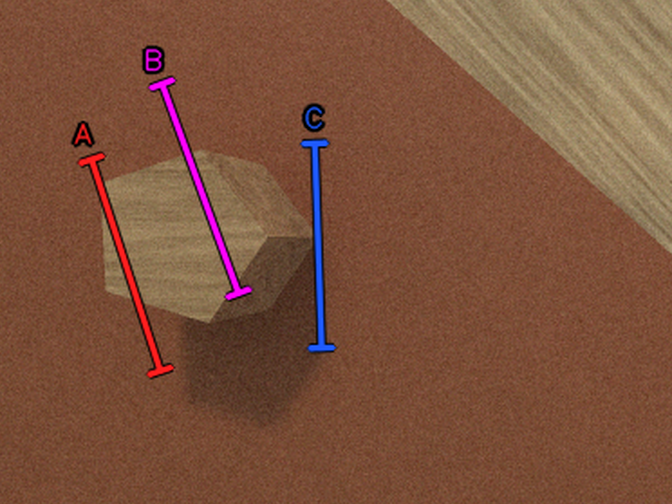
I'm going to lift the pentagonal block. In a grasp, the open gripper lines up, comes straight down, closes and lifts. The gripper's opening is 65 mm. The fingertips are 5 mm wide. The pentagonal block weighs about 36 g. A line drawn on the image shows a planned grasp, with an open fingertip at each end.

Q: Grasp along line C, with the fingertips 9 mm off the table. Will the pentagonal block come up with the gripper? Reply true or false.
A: false
